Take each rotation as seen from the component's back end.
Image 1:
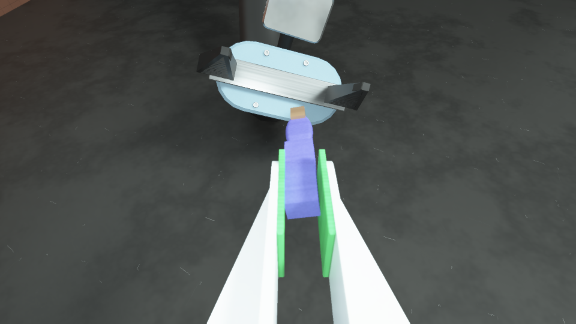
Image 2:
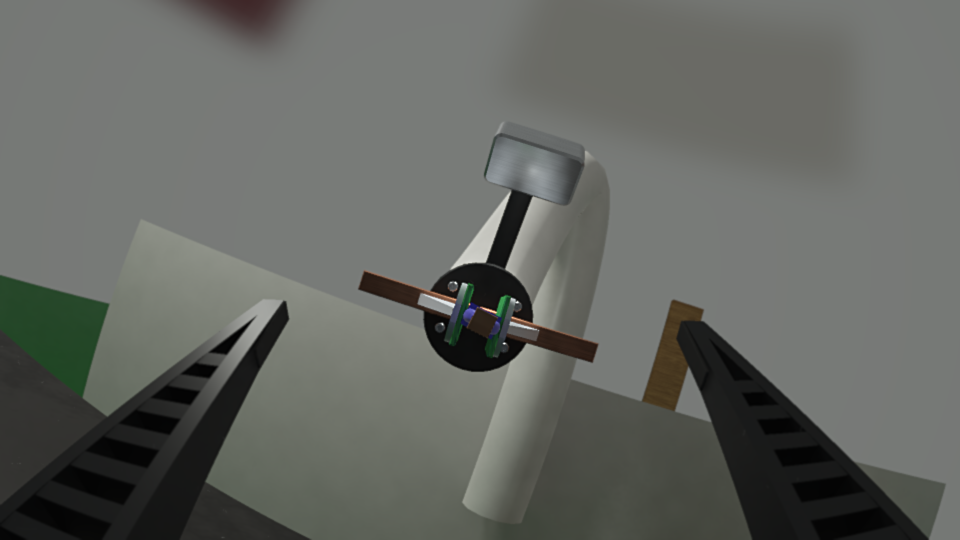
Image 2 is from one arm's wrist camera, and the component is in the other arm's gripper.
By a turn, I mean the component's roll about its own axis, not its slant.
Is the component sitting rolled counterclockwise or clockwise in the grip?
counterclockwise
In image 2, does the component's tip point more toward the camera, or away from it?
toward
